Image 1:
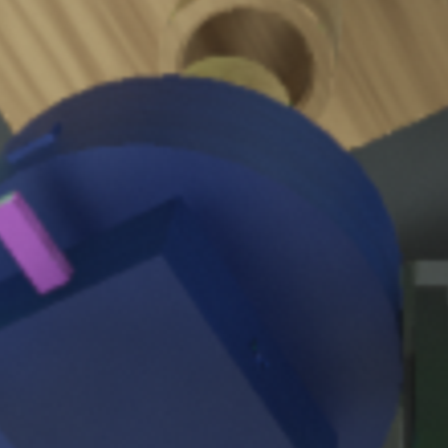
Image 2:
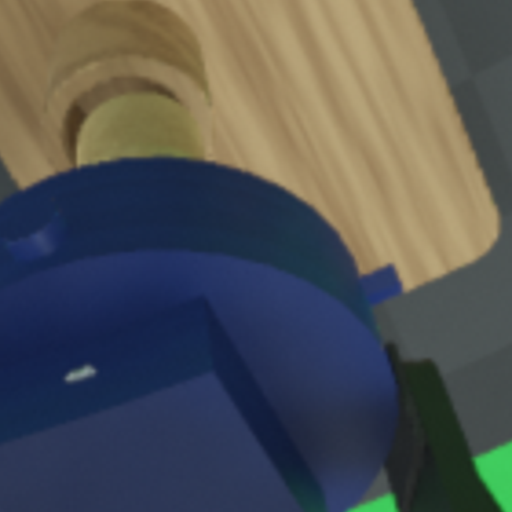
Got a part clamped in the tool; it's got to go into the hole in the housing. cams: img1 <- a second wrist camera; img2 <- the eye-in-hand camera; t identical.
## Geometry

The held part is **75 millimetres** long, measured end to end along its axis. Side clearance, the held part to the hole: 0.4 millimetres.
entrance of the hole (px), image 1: (244, 71)
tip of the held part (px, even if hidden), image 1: (228, 113)
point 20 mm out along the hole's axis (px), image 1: (228, 126)
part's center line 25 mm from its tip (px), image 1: (205, 192)
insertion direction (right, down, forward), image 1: [-0.03, -0.53, 0.85]
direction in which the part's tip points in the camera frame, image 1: [-0.03, -0.53, 0.85]
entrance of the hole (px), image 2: (128, 135)
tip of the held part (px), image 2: (140, 144)
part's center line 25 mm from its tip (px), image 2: (144, 237)
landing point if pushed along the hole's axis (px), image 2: (139, 117)
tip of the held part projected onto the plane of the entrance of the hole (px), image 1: (235, 90)
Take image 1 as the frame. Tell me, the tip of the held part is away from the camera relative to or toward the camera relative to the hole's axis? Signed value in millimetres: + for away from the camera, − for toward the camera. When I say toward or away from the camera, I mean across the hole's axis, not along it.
+3.5
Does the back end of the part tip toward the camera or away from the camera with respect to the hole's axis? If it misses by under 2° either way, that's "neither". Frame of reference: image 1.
neither
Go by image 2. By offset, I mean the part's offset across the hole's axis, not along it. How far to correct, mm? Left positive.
1.7 mm
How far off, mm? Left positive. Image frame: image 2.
-1.7 mm
